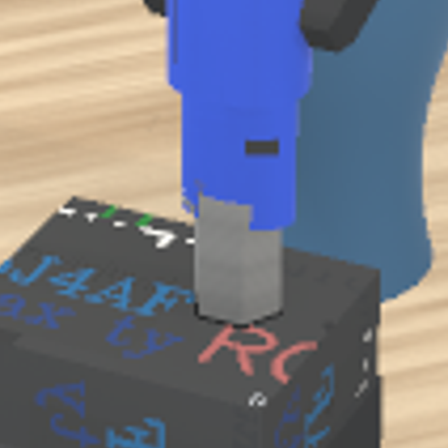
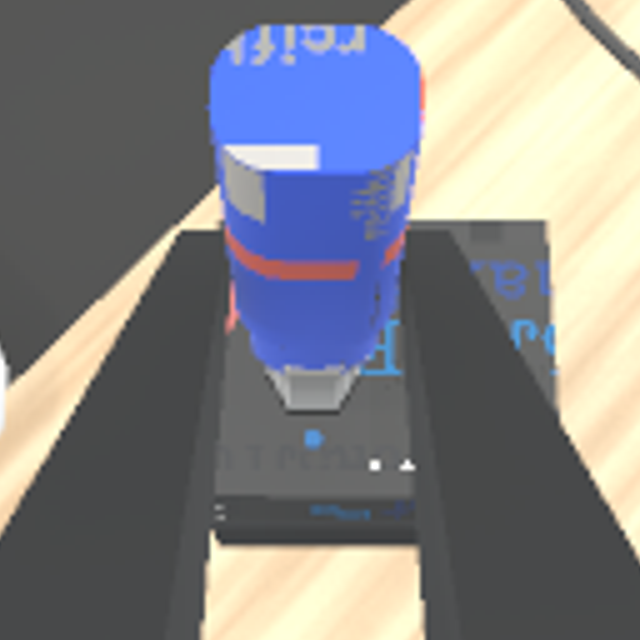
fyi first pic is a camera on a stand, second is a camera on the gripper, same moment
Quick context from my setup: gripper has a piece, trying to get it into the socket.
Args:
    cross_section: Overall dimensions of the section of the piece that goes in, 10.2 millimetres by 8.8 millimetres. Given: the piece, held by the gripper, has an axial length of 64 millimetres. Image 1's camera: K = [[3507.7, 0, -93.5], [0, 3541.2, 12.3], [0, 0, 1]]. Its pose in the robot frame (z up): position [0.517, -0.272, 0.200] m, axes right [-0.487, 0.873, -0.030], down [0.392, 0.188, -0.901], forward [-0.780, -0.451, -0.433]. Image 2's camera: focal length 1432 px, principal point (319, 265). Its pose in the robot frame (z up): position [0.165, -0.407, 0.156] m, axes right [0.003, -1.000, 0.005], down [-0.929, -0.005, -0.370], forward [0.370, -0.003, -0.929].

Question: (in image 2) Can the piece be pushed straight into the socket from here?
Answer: Yes. It's lined up and straight, so guide it straight in.
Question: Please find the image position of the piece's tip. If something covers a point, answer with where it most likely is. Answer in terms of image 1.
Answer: (237, 302)
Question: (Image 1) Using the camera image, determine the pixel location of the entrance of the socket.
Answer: (237, 303)
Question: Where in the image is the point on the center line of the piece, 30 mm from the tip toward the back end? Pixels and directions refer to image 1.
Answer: (239, 53)
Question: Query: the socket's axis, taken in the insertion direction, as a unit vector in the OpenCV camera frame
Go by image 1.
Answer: [0.03, 0.90, 0.43]
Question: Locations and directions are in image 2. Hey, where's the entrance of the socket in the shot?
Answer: (313, 373)
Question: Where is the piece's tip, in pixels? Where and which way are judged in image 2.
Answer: (313, 373)
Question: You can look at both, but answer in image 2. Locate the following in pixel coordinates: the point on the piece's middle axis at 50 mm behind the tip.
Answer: (316, 182)
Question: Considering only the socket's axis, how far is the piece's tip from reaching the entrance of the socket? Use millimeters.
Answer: 0 mm
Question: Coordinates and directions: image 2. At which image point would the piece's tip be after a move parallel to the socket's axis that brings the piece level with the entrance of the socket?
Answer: (313, 374)
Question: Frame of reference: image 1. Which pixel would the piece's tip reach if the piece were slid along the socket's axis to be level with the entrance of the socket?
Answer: (237, 303)
